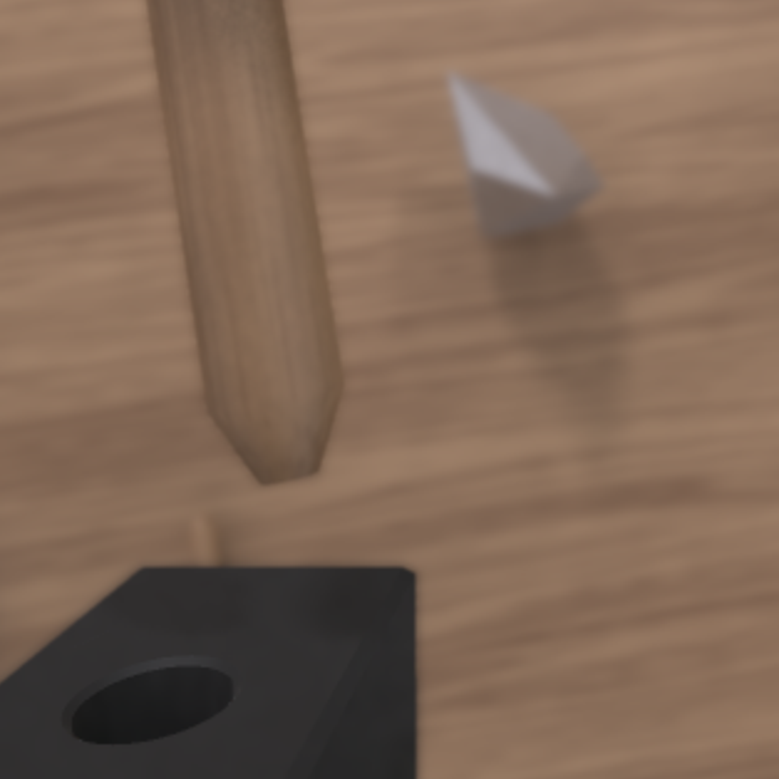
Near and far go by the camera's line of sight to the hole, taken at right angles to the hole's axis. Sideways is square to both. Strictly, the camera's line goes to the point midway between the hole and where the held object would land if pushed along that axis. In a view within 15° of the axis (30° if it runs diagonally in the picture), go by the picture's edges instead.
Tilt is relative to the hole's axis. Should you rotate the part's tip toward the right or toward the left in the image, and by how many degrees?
Toward the left, 7°

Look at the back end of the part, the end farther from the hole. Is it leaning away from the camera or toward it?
Away

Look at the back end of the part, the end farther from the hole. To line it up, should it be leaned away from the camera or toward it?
Toward it

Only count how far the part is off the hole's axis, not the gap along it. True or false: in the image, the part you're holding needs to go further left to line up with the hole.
True

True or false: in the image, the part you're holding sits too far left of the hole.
False
